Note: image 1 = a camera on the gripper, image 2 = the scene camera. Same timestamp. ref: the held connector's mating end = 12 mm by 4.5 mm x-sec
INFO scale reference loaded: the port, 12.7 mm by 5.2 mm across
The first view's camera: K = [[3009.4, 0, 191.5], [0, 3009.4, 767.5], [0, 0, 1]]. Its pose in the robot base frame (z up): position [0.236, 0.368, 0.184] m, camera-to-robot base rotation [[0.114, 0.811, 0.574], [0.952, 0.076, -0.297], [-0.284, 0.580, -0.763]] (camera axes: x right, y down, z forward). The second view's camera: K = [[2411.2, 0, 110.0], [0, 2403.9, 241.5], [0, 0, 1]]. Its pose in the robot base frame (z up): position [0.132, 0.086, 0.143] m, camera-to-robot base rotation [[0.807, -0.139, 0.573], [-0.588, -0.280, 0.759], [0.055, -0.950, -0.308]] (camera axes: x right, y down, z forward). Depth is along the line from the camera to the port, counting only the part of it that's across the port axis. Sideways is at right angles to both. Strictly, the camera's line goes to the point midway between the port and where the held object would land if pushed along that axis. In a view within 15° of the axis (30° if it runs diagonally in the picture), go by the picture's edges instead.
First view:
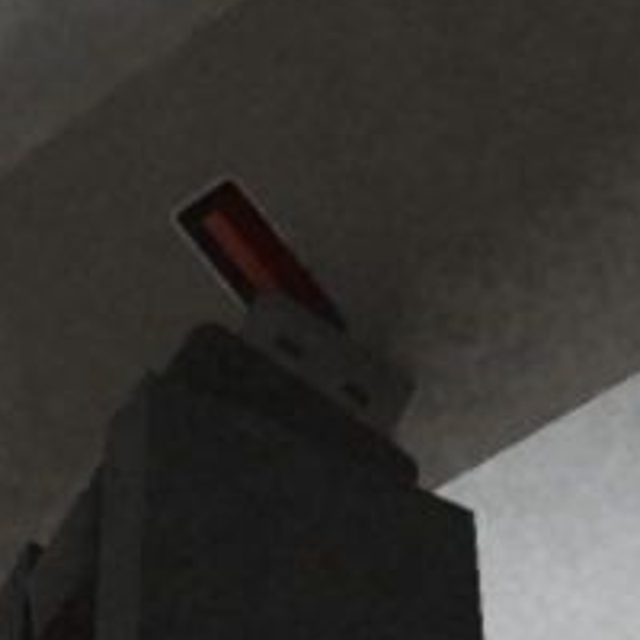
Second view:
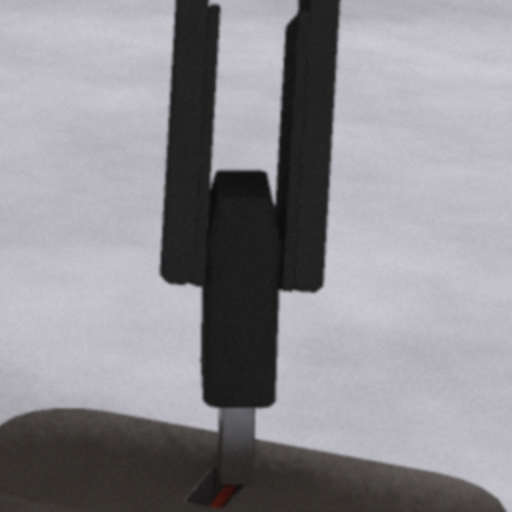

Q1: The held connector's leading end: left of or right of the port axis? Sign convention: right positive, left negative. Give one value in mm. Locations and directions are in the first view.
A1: +6.4

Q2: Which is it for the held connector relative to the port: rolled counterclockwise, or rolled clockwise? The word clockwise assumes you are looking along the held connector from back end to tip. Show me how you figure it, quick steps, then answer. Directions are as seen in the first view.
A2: Across its tip, its midline runs from [251, 304] to [400, 408]
Matched to the port, that would run from [270, 286] to [381, 426]
So it's rolled about 19° counterclockwise
Answer: Counterclockwise

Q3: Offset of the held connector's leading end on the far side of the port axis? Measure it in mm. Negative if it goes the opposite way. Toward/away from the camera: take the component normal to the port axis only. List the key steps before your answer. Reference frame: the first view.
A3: The first view: tip at [326, 356], port at [262, 271]
The second view: tip at [234, 466], port at [218, 488]
Let g be the gap along the axis, d the offset away from the first view's camera, and s the offset to the right in the first view
s ≈ 6.4 mm
In the first view it looks 2.6 mm out along the axis: 0.52 g + 0.85 d - 0.03 s = 2.6
In the second view it looks 3.0 mm out along the axis: 0.92 g + 0.06 d + 0.4 s = 3.0
Solving: g = 0.3 mm, d = 3.1 mm
Answer: +3.1
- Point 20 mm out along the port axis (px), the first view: [173, 422]
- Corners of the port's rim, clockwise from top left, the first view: [172, 216], [230, 175], [351, 326], [293, 363]
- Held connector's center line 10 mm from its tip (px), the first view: [287, 425]
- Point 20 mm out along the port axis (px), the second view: [228, 347]
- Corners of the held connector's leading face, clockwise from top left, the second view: [217, 448], [249, 449], [253, 485], [219, 485]
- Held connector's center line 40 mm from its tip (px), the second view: [242, 186]
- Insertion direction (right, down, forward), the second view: [-0.05, 0.95, 0.31]
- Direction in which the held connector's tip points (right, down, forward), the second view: [-0.01, 0.95, 0.33]
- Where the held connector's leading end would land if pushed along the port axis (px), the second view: [234, 469]
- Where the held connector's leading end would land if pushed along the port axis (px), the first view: [327, 354]
